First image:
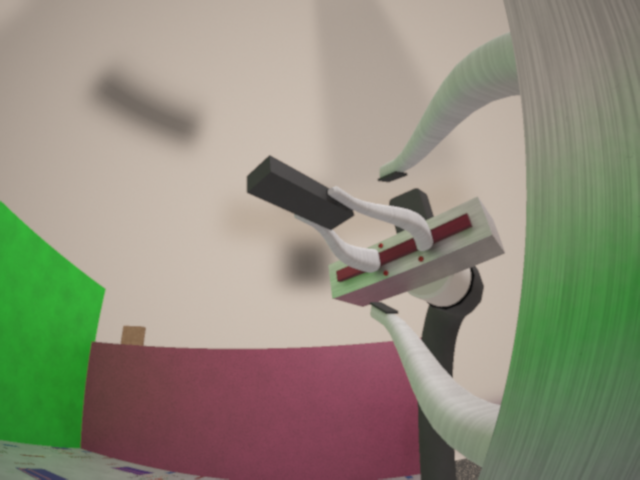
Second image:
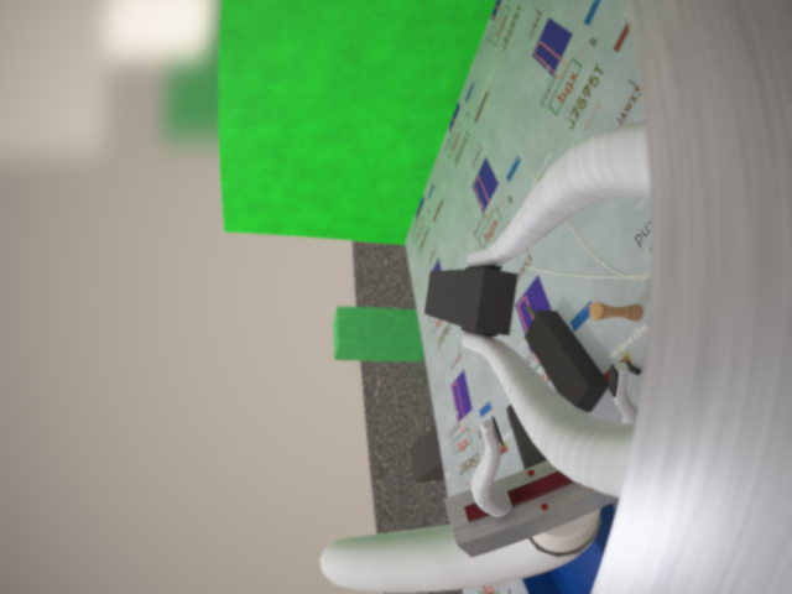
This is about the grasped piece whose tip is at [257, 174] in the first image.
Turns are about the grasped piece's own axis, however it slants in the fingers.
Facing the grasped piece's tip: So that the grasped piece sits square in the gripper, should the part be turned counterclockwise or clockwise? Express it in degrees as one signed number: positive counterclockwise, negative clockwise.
-4
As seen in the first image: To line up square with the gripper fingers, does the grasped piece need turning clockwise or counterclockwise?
Clockwise
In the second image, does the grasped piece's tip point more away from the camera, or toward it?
Away
